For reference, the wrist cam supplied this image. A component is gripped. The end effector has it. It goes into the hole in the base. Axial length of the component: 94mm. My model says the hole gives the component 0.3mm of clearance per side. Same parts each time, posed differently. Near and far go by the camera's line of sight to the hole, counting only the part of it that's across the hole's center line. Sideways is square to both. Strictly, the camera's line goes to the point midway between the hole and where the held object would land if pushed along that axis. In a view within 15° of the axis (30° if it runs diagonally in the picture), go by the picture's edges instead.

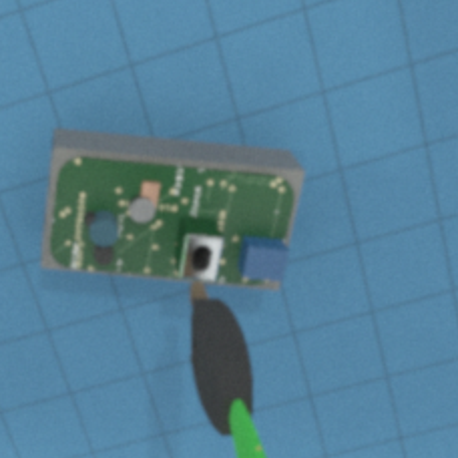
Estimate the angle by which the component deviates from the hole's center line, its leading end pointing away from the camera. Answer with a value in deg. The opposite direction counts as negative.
0

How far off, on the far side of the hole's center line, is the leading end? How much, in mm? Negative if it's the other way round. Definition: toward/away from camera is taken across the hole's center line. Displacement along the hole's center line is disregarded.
7.2

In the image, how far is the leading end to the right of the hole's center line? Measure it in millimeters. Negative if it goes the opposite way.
-3.7

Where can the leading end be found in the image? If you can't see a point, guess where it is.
(196, 292)

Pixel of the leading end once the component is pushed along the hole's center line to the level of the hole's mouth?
(195, 287)

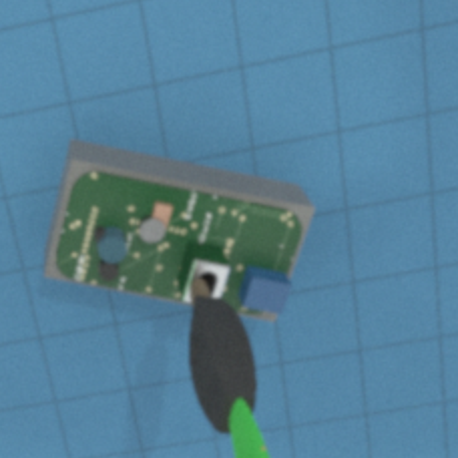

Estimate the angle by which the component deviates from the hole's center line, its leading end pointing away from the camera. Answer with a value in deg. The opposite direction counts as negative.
0

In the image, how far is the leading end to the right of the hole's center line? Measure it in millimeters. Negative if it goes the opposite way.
-2.5

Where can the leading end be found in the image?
(197, 290)

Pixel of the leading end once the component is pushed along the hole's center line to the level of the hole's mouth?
(196, 286)

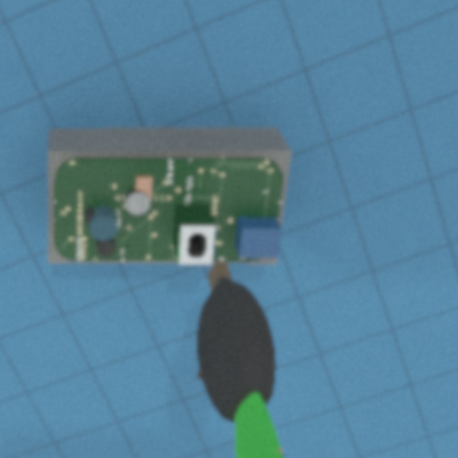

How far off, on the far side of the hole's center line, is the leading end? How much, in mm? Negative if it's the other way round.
-0.4

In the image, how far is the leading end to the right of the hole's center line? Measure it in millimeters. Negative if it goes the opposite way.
3.2

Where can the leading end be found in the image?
(218, 269)

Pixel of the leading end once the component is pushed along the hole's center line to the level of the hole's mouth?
(208, 241)

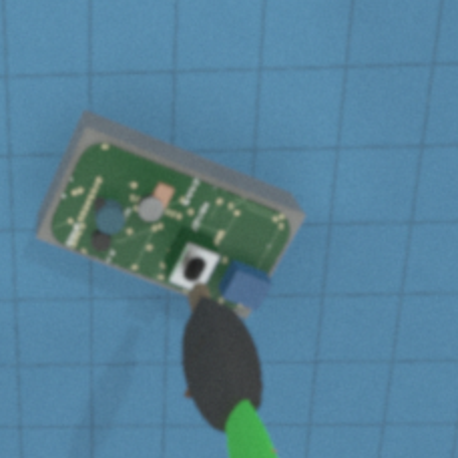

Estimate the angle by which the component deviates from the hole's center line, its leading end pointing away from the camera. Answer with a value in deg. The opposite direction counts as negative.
0

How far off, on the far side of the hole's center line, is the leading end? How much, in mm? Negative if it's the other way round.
1.3

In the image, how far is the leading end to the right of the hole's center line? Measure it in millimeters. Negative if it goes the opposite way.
-1.2

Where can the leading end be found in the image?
(197, 292)

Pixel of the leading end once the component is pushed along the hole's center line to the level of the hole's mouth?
(191, 274)

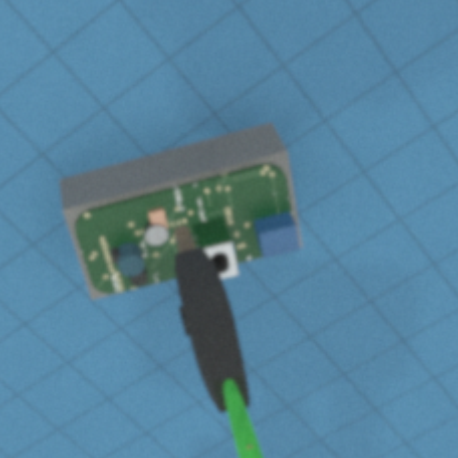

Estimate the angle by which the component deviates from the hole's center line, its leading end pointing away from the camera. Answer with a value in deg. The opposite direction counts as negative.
0

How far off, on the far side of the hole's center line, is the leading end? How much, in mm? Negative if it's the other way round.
-30.2

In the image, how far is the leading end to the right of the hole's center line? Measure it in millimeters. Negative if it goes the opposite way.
-6.8

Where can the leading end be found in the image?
(182, 235)

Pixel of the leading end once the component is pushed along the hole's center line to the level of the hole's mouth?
(167, 184)

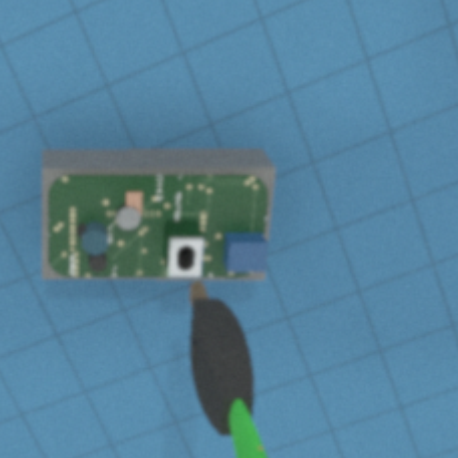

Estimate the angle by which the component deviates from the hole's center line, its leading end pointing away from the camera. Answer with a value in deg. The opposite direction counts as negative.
0

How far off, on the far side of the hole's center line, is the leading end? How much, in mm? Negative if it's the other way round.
0.0

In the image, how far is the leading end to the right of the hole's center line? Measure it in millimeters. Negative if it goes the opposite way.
0.0

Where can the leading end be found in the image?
(196, 292)

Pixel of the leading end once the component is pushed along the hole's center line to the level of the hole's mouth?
(185, 258)

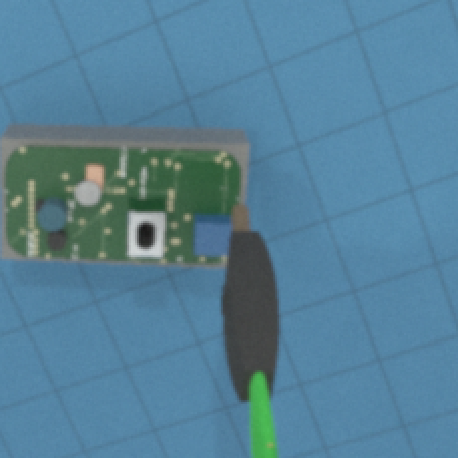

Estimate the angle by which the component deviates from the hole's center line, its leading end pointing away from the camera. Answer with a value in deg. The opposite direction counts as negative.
-19

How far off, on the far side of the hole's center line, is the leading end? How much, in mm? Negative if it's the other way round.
-5.0

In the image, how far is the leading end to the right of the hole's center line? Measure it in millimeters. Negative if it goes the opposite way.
22.9

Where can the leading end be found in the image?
(239, 214)

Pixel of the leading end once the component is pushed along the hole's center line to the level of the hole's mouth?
(236, 204)

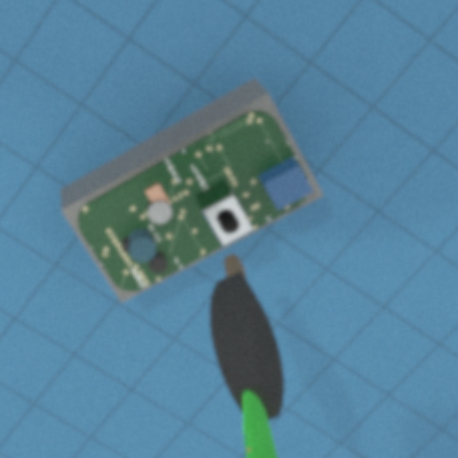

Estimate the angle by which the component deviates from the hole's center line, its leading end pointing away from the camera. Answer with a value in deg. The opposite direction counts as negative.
-2

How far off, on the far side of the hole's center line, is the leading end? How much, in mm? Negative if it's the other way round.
1.8

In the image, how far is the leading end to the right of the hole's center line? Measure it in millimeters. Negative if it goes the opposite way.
-2.9

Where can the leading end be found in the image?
(234, 264)

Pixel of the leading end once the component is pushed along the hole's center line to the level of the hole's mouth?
(220, 231)
